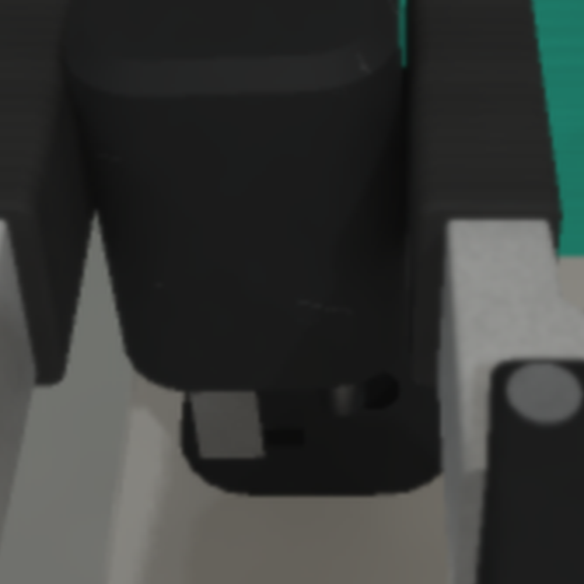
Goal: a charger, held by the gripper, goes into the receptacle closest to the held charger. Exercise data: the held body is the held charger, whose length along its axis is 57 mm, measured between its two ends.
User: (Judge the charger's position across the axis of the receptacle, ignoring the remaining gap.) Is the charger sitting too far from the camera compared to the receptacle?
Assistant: No
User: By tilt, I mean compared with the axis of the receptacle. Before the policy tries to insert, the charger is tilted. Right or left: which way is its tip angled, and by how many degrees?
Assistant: Right, 3 degrees
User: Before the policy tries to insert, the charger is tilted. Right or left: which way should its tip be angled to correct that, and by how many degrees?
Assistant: Left, 3 degrees
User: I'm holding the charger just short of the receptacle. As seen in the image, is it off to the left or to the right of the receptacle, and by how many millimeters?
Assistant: To the left, 3.7 mm
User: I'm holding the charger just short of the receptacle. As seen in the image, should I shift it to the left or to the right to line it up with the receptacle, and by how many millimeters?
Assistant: To the right, 3.7 mm
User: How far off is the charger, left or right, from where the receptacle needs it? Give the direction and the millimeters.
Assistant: 3.7 mm left
